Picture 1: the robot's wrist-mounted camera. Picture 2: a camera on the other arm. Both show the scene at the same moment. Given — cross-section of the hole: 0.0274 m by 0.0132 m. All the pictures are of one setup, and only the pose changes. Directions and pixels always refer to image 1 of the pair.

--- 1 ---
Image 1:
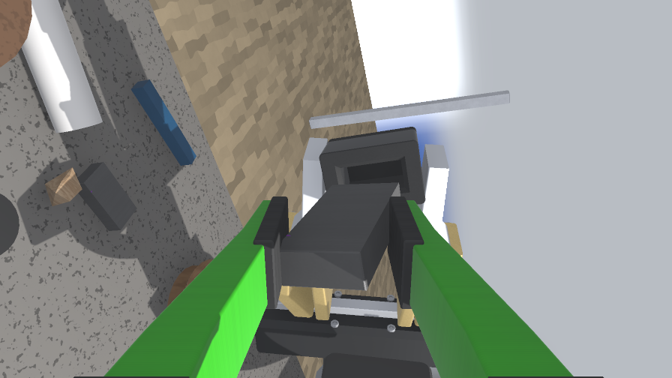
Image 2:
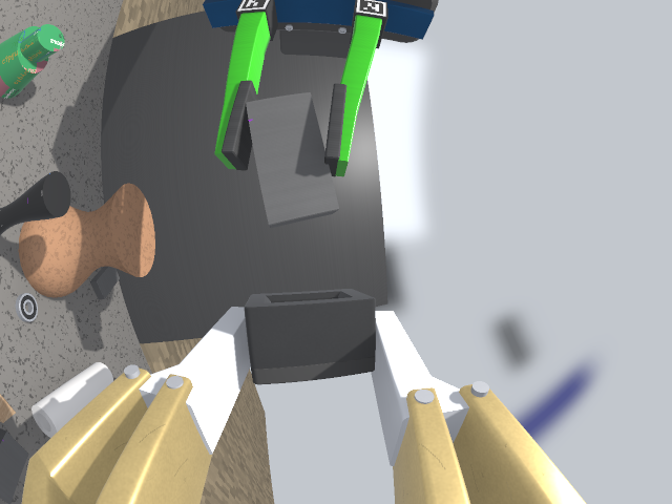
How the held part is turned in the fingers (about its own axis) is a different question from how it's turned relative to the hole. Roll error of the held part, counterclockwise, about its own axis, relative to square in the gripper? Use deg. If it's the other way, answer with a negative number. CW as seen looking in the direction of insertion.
+10

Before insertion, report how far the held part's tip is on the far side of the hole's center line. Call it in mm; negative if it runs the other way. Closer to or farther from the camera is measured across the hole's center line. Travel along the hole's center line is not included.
-2.3

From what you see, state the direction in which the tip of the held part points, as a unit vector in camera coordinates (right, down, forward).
[0.32, -0.38, 0.87]

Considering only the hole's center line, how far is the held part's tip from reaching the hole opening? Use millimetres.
29.4 mm

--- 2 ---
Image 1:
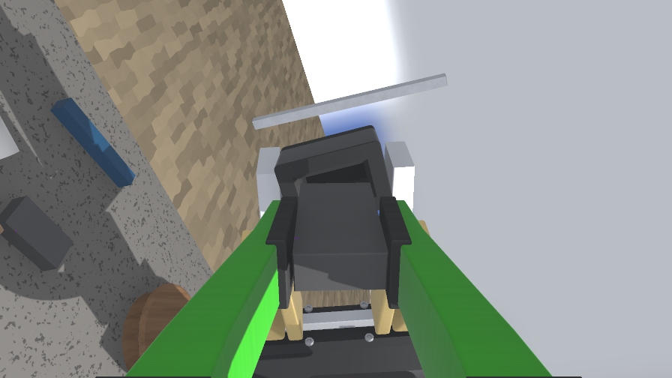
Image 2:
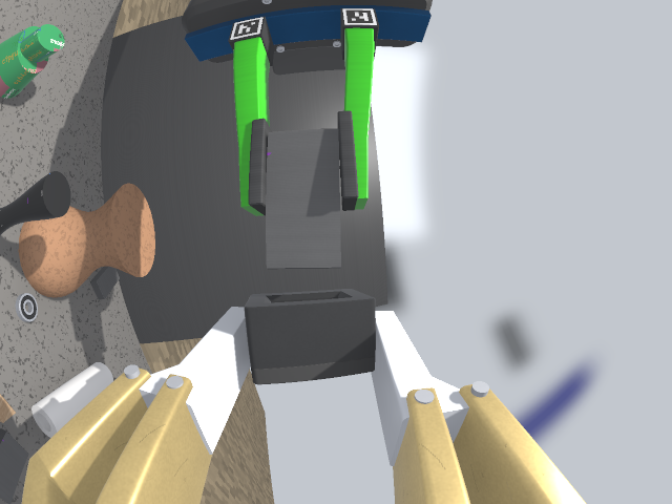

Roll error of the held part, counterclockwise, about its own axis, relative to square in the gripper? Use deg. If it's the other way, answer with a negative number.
0

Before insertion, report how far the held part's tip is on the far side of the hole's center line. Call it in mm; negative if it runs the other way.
0.0

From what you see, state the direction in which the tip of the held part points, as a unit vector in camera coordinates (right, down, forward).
[-0.03, -0.39, 0.92]

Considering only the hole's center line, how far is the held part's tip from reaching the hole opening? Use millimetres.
11.0 mm
